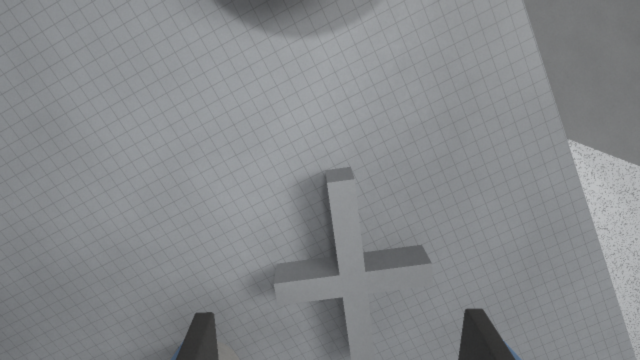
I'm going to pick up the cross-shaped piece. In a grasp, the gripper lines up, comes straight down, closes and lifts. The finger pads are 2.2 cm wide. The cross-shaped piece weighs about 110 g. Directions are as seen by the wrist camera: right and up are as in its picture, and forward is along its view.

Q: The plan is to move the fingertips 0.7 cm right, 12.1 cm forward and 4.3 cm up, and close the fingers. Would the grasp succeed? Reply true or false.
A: true

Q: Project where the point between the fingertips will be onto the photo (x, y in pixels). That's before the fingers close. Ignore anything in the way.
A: [342, 203]

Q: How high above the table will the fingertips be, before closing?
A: 2.3 cm
